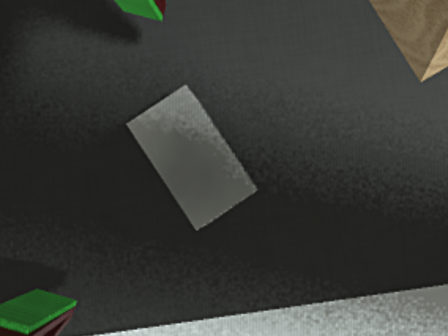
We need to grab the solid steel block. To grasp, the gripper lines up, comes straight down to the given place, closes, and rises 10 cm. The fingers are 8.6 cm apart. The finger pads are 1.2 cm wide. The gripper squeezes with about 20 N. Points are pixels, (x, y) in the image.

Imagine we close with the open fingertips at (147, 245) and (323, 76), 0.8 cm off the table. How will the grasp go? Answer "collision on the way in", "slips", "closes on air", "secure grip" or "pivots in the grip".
secure grip
